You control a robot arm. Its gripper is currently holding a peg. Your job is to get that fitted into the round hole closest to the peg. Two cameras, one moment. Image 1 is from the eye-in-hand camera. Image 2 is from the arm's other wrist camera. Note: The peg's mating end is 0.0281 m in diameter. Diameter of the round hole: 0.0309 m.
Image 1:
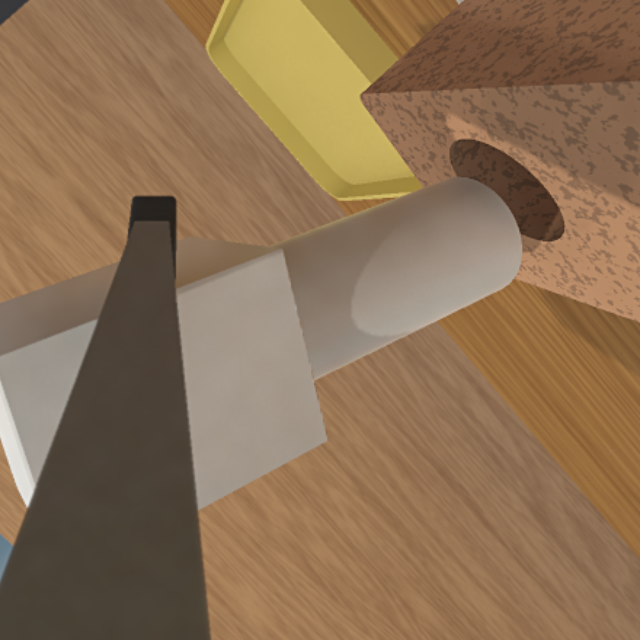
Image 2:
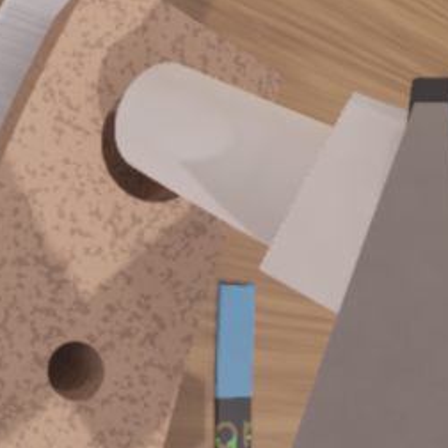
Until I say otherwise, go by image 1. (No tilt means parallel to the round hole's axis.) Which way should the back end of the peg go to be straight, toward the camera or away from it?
Away from the camera, by 27°.
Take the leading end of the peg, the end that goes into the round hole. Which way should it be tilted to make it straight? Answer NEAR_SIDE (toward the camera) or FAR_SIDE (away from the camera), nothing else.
NEAR_SIDE
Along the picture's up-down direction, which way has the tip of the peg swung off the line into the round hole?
Downward
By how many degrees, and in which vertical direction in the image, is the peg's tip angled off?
15° down
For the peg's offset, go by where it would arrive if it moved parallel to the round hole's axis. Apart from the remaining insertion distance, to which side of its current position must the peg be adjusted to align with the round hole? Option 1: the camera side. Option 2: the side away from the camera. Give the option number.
1
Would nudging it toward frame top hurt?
No
